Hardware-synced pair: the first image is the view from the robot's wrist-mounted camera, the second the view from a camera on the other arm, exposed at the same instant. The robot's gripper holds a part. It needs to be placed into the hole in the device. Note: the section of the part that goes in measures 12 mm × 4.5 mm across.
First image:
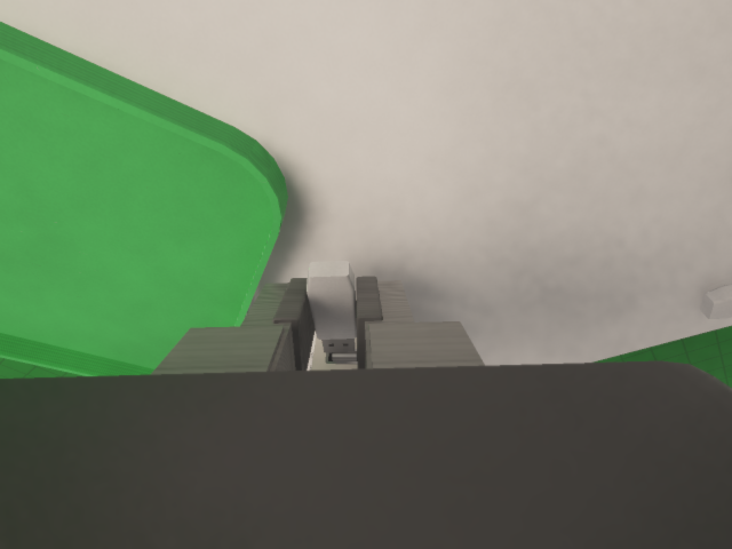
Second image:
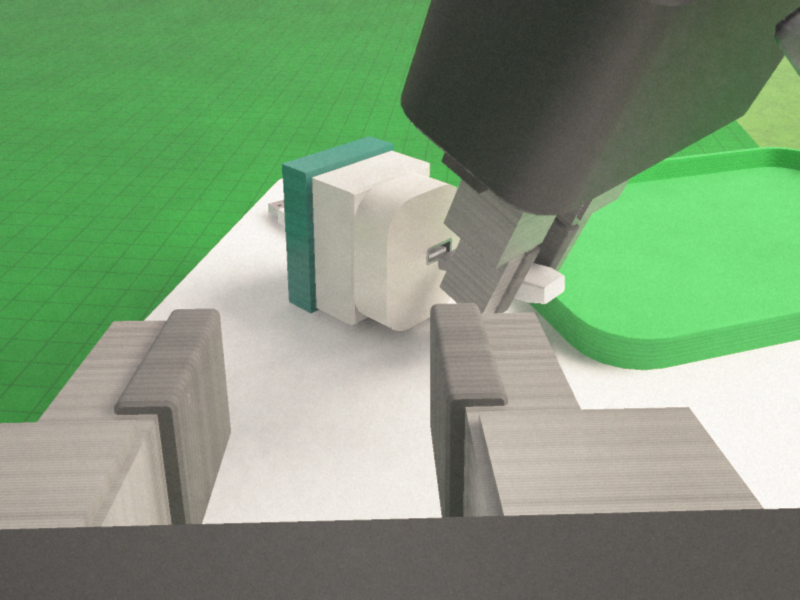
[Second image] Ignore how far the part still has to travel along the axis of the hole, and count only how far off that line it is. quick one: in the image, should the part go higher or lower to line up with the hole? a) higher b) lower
a
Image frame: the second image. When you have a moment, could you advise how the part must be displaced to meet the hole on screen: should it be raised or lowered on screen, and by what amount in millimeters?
Raised, 0.9 mm
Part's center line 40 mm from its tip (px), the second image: (540,285)
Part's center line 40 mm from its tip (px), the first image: (330,281)
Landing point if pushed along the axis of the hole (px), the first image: (340,351)
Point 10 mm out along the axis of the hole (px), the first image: (342,340)
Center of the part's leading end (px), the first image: (339,347)
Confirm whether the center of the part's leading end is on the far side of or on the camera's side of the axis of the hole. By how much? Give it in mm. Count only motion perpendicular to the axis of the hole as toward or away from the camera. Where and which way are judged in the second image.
Far side, 2.6 mm
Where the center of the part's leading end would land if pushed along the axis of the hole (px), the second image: (442,255)
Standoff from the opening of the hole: 3.0 mm
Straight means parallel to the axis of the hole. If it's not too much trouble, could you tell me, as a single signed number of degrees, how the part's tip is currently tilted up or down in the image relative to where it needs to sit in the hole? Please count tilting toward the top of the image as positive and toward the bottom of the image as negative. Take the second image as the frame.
-4°
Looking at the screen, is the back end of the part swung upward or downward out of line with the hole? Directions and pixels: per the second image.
upward
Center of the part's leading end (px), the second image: (448,257)
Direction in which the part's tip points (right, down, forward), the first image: [0.01, 0.66, 0.75]
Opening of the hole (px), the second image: (439,251)
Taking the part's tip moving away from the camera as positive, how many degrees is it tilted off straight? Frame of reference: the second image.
3°
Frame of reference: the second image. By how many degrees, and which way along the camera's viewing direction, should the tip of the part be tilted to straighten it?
3° toward the camera
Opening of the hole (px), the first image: (344,356)
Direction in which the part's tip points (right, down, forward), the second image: [-0.73, -0.26, 0.63]
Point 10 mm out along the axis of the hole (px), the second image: (460,260)
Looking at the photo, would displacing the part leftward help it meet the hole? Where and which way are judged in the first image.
No
